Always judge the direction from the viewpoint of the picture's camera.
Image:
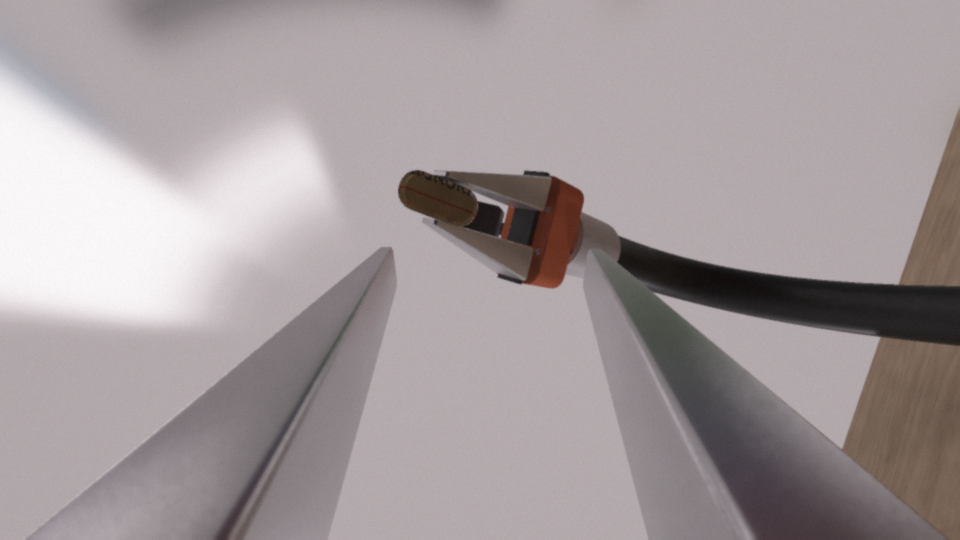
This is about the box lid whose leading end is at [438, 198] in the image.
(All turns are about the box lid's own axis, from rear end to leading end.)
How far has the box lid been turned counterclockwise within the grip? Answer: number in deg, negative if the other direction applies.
-7
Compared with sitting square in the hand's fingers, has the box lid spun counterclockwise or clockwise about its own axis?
Clockwise
